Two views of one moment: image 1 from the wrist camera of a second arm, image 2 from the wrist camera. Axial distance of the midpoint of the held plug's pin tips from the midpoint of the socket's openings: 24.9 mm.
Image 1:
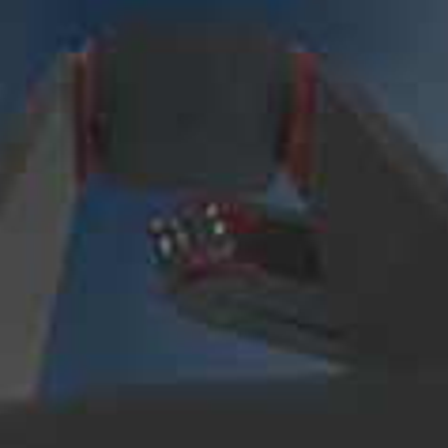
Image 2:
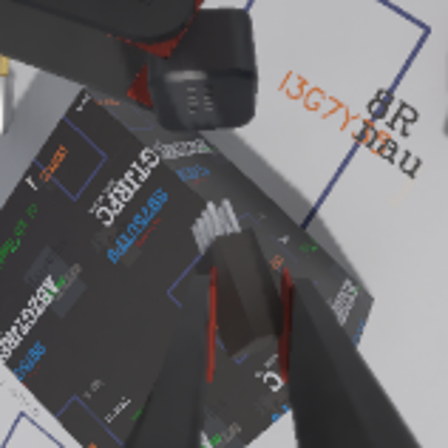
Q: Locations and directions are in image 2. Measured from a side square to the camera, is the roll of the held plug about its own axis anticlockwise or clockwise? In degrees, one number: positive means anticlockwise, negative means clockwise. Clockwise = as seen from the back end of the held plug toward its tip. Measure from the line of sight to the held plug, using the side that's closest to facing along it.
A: -26.3
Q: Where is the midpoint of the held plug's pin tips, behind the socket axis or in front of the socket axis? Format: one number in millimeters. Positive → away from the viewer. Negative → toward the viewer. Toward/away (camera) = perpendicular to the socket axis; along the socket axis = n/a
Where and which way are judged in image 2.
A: 2.7
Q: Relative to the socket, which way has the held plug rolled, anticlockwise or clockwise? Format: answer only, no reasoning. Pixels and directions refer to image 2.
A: clockwise
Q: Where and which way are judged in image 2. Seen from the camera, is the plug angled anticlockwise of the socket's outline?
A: No
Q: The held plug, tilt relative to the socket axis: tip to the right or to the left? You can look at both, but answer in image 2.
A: left
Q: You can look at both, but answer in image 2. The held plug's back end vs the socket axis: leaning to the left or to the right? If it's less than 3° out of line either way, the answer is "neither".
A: right
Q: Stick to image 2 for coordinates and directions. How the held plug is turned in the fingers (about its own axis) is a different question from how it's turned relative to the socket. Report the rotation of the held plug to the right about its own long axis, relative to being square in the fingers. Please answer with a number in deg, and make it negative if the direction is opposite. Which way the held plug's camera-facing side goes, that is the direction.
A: 19.6
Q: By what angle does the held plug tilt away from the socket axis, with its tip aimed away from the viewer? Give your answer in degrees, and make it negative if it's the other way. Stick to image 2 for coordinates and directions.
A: 5.6
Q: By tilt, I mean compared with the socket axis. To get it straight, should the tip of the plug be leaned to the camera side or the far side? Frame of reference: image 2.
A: Lean it 5.6° to the camera side.
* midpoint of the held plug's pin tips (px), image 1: (187, 224)
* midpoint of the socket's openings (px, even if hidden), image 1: (212, 145)
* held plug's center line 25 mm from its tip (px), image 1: (192, 254)
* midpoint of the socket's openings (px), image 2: (200, 99)
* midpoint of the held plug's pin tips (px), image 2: (209, 214)
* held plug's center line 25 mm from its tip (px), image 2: (252, 326)
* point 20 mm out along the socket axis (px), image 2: (206, 187)
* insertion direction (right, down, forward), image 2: [-0.03, -0.98, 0.18]
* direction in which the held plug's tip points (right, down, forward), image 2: [-0.31, -0.90, 0.30]
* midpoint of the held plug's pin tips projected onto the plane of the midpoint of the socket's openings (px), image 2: (202, 104)
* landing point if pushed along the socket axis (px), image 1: (195, 143)
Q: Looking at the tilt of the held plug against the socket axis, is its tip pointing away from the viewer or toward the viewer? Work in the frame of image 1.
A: toward
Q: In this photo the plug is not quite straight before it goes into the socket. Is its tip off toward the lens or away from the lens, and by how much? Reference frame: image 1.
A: Toward the lens, 17.6°
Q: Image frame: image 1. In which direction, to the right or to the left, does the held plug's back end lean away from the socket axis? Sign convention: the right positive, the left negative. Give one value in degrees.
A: 3.7
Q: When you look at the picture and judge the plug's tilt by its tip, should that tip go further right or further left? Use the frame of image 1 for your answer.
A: The tip should go further right.
